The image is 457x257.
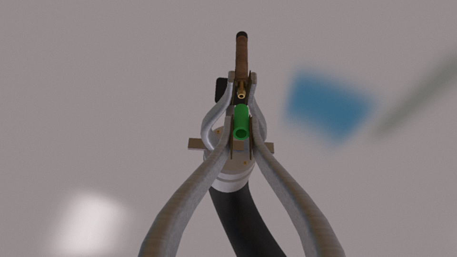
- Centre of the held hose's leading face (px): x=241, y=109
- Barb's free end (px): x=241, y=96
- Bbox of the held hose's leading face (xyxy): [234, 103, 248, 115]
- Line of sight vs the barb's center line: 47 degrees
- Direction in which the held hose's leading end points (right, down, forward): [0.05, -0.59, 0.81]
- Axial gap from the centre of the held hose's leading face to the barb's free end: 13.1 mm
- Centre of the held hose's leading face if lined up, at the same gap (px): x=241, y=109
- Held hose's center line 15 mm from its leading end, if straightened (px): x=241, y=126
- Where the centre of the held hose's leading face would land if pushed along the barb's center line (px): x=241, y=96

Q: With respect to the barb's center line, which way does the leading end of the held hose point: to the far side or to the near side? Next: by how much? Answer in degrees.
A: 19 degrees to the far side

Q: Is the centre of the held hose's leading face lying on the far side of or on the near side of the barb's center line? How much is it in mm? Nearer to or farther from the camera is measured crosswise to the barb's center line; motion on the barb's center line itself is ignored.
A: 0.0 mm
